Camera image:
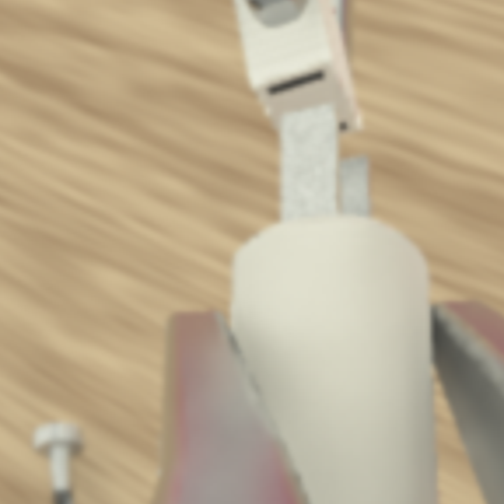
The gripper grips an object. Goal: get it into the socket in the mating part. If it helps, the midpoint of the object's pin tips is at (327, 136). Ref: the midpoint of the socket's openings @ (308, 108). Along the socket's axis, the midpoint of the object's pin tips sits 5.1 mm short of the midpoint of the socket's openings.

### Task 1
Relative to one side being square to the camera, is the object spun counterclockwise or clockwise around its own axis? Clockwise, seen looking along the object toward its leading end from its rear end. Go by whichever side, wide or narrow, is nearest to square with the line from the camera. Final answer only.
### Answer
counterclockwise
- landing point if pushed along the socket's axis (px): (319, 100)
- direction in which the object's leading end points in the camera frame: [0.08, -0.92, 0.38]

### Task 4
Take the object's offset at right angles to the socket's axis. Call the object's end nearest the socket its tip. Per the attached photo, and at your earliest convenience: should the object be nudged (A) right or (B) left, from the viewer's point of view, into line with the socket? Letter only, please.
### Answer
B

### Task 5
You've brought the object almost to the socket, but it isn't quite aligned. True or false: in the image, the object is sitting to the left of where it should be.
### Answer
False

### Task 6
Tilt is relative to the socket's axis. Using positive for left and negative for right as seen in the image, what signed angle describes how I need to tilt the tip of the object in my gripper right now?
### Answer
9°

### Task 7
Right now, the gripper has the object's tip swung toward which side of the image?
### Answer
Right

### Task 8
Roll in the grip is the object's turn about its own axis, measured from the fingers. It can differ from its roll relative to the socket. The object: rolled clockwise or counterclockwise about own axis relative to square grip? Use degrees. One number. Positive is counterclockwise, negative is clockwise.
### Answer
29

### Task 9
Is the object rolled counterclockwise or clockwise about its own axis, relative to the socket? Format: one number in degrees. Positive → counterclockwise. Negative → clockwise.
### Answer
5

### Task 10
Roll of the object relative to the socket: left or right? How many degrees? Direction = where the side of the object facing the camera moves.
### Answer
5° left

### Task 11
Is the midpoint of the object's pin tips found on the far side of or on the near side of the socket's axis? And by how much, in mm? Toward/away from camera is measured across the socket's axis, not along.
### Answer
1.2 mm to the near side
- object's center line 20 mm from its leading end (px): (329, 288)
